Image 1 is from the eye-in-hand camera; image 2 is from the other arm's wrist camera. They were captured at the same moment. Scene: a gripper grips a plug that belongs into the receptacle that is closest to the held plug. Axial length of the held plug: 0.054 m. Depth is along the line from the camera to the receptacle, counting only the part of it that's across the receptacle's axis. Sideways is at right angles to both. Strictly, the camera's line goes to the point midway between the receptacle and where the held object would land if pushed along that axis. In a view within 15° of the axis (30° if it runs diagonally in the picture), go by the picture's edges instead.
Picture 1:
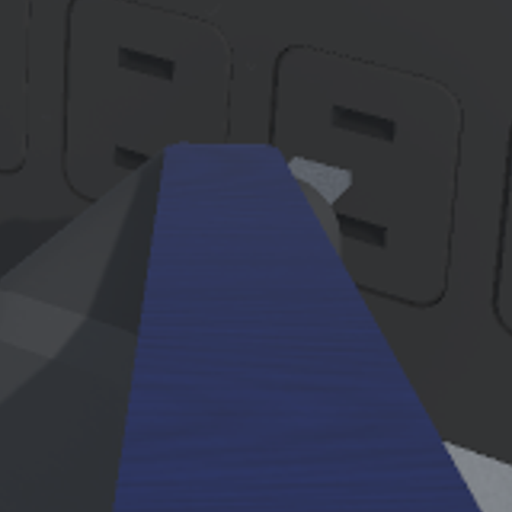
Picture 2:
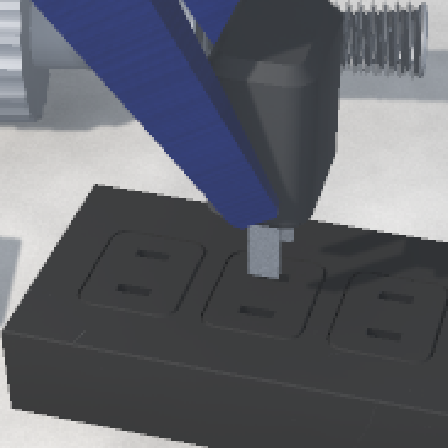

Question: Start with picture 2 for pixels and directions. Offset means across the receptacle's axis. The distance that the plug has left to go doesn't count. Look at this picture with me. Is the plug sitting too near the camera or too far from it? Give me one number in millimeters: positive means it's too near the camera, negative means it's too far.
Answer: -1.9 mm
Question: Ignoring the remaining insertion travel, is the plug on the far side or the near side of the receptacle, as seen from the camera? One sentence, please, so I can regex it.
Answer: It is on the far side.
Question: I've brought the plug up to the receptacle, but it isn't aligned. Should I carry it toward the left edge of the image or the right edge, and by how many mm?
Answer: The left edge, 1.3 mm
